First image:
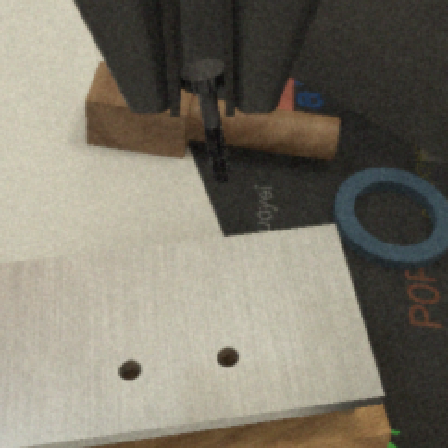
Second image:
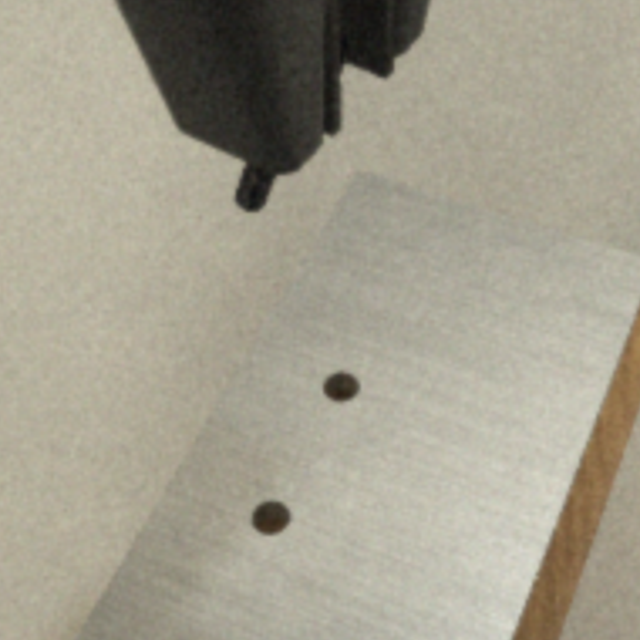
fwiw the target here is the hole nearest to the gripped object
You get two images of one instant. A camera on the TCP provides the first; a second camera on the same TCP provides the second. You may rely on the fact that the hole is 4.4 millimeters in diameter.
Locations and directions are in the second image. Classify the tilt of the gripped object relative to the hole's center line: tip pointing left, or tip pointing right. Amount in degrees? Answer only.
Left, 16°
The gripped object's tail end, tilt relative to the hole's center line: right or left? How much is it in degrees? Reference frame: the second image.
Right, 16°
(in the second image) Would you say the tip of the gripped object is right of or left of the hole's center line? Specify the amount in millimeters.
Right, 0.6 mm
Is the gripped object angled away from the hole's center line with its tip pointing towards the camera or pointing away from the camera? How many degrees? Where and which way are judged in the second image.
Away, 3°
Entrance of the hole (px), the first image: [227, 356]
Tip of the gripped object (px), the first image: [222, 178]
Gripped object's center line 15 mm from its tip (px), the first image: [207, 96]
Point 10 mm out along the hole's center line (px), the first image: [227, 330]
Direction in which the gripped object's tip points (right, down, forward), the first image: [0.14, 0.86, 0.49]
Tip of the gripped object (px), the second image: [249, 200]
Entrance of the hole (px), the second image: [270, 517]
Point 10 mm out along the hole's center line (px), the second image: [266, 468]
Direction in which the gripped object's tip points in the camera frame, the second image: [-0.29, 0.68, 0.68]
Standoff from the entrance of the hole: 54.0 mm
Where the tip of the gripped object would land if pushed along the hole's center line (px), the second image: [276, 519]
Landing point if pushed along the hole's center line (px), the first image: [227, 353]
